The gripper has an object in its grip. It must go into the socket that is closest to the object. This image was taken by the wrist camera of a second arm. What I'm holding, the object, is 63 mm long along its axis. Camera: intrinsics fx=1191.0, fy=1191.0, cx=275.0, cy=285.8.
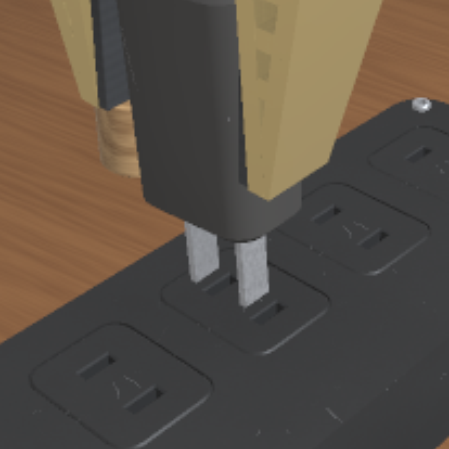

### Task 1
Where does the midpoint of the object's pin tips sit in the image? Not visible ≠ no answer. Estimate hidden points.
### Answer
(229, 287)

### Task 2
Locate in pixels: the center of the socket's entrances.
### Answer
(244, 298)

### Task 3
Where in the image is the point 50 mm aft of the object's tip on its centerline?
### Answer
(207, 40)

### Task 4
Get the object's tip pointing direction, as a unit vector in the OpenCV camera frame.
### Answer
[0.05, 0.81, 0.59]

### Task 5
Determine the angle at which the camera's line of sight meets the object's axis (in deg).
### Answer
54°

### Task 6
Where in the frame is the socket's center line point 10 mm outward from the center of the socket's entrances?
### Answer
(243, 256)

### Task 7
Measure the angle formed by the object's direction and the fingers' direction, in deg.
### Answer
6°

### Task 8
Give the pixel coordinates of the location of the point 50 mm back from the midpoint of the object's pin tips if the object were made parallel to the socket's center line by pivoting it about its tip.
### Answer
(221, 46)

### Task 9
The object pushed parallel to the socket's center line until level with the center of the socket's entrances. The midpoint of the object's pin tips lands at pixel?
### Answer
(230, 309)

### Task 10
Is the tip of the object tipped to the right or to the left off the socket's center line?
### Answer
right

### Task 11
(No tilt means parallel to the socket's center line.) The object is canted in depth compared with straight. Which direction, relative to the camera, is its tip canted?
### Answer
Toward the camera

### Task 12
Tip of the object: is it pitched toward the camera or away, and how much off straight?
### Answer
Toward, 3°

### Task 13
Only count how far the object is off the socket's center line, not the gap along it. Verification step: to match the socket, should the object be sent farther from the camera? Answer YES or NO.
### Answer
YES

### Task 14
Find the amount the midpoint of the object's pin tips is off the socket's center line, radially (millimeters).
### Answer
4.3 mm
